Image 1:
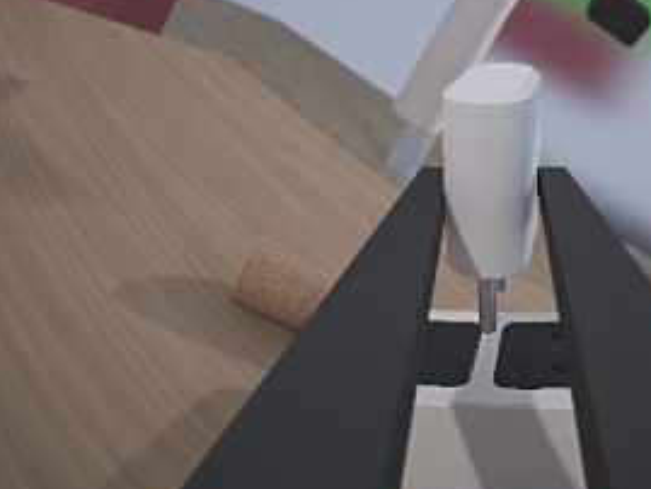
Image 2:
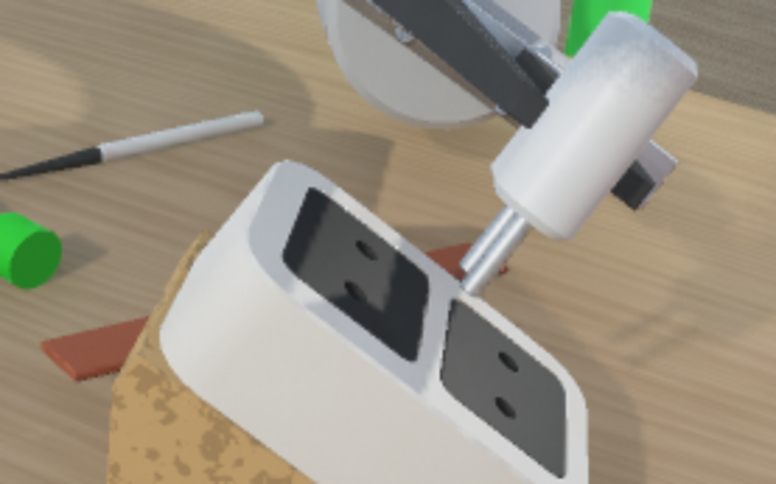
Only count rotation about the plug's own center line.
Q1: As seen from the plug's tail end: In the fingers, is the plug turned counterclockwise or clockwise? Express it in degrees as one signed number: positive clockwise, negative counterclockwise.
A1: 9.8
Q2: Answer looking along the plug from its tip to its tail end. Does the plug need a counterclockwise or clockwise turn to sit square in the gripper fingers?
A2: Clockwise
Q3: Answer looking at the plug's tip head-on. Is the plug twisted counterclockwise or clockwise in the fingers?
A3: Counterclockwise
